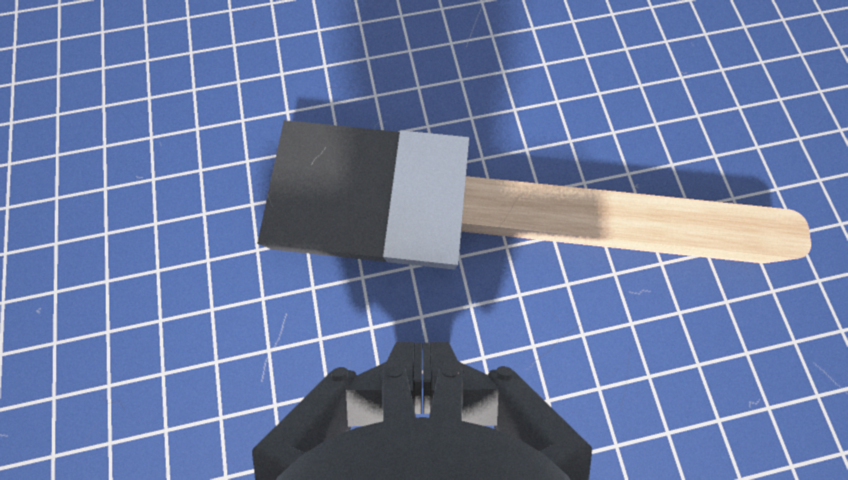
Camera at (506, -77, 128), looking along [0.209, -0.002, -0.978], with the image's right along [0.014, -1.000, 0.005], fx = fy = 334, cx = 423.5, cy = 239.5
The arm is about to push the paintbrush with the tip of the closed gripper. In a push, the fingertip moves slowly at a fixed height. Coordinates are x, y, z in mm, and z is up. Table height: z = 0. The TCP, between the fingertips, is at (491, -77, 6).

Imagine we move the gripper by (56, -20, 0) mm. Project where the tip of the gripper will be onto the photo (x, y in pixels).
(475, 203)

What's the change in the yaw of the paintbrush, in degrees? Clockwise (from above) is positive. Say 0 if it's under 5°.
0

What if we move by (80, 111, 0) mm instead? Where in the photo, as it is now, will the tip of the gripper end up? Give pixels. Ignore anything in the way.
(143, 139)

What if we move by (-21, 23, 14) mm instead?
(343, 438)

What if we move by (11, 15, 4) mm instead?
(378, 322)
